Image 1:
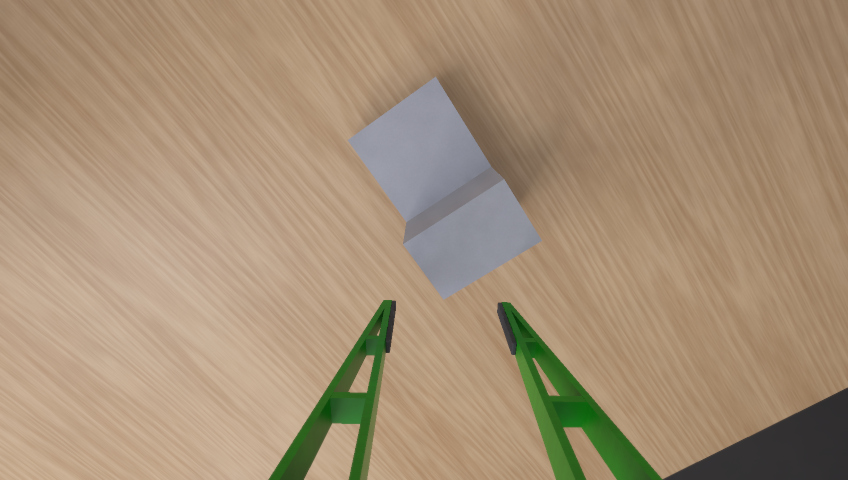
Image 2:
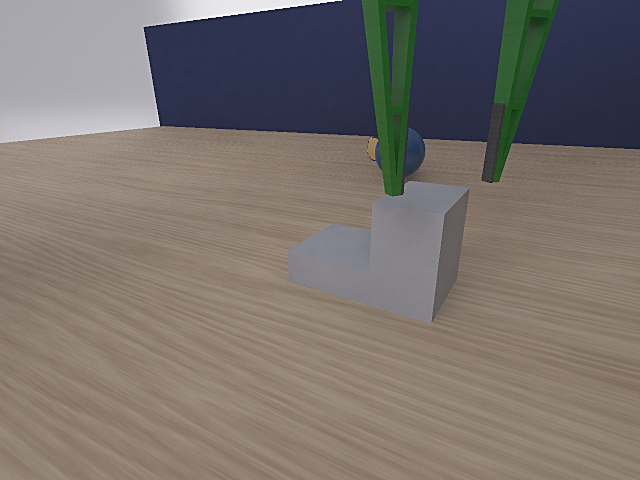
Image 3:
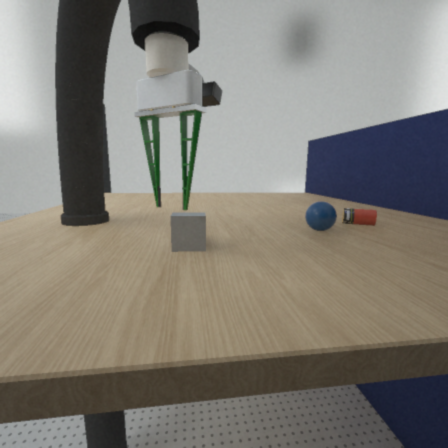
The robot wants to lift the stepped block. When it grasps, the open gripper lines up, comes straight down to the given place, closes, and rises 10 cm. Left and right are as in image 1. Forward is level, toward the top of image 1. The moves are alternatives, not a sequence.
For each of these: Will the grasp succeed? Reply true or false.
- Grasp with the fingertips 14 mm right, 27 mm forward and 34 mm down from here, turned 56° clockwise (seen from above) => true
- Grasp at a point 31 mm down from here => false
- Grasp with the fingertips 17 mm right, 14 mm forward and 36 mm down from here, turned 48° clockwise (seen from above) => false
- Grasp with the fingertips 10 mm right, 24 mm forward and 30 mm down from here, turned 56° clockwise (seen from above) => true
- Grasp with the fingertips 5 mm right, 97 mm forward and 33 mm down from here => false
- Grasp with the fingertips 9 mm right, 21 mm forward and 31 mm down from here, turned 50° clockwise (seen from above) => true
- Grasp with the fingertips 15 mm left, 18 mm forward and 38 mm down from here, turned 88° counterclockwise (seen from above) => false
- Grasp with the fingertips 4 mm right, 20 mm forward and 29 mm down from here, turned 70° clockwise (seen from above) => true
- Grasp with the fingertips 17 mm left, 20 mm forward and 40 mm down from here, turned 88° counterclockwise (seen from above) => false
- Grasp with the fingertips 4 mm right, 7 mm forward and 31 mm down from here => false
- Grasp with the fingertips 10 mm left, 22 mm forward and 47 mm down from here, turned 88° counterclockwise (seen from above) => false
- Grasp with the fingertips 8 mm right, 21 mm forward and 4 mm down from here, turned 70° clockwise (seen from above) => false
